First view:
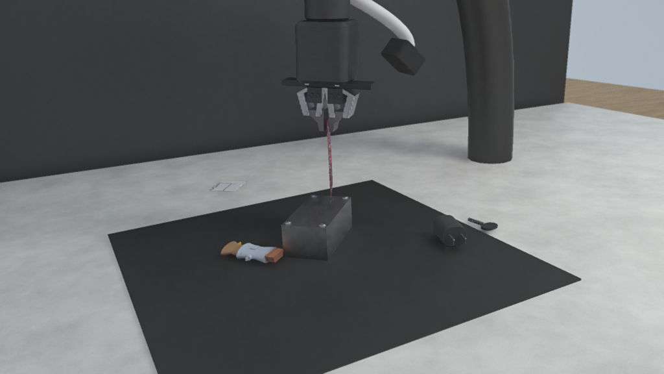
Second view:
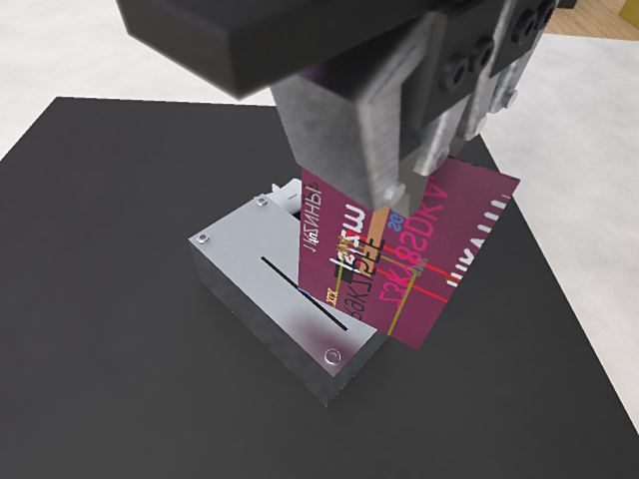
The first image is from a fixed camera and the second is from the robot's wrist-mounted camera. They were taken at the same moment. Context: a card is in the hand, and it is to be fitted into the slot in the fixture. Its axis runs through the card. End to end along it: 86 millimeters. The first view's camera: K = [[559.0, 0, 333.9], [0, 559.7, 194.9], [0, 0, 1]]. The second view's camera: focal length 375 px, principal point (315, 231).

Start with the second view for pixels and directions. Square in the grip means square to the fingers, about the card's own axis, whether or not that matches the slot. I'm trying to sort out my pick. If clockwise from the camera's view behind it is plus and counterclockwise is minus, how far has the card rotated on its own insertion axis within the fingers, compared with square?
-16°
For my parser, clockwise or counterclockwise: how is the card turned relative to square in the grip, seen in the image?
counterclockwise
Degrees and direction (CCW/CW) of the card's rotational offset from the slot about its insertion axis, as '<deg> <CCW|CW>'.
15 CCW
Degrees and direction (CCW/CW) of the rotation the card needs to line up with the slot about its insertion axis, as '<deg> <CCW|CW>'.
15 CW
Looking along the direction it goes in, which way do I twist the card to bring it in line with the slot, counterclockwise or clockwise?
Twist it 15° clockwise.
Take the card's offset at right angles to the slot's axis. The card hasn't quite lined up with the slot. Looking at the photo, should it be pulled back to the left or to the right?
It should be pulled back to the left.
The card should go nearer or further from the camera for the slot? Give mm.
Further, 14.8 mm.
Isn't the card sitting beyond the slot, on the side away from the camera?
No
